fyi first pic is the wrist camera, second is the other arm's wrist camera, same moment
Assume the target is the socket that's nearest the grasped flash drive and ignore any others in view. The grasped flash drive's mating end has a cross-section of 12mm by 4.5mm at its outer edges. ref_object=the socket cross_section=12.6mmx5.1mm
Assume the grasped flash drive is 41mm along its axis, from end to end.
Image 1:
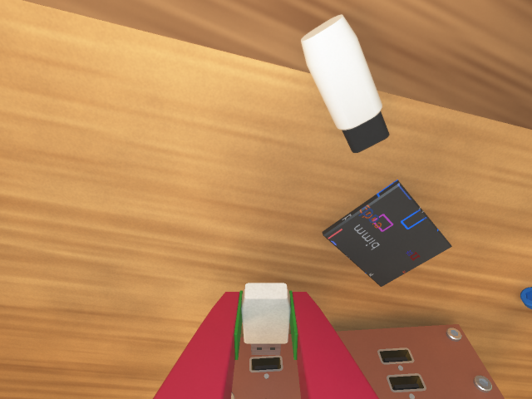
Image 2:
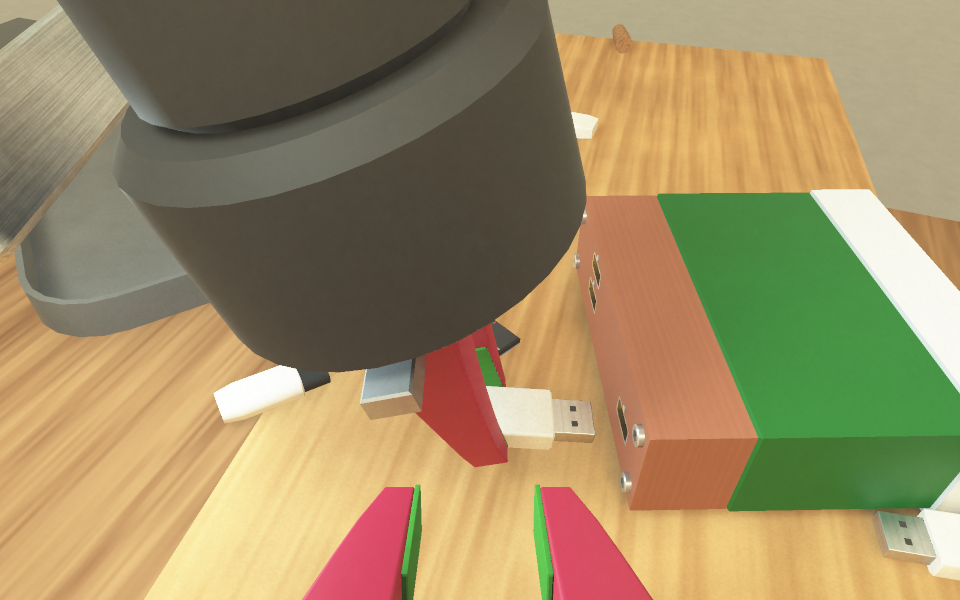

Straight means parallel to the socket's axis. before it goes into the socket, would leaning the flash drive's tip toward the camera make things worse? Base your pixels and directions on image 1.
no
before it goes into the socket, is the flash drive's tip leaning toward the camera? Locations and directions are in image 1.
no
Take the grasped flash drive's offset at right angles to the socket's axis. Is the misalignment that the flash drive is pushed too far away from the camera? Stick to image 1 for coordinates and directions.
Yes
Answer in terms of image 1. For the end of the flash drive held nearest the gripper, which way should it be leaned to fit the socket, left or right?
left
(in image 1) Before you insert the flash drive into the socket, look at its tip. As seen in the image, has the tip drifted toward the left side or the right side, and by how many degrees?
The left side, 1.7 degrees
